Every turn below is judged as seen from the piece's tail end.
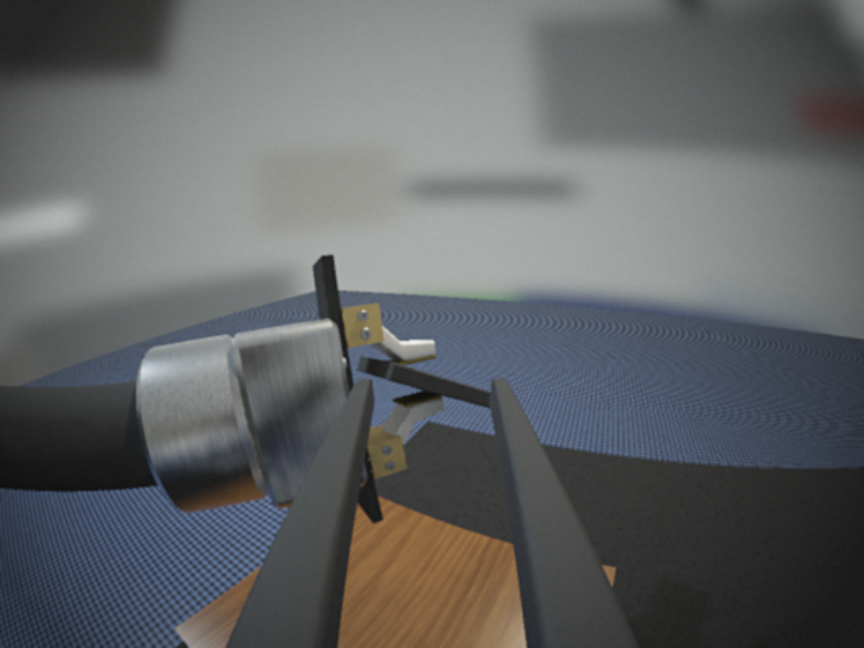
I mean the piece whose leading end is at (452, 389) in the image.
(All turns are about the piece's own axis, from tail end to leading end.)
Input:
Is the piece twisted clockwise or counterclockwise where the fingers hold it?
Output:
Counterclockwise

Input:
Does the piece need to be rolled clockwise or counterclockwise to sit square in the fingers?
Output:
Clockwise
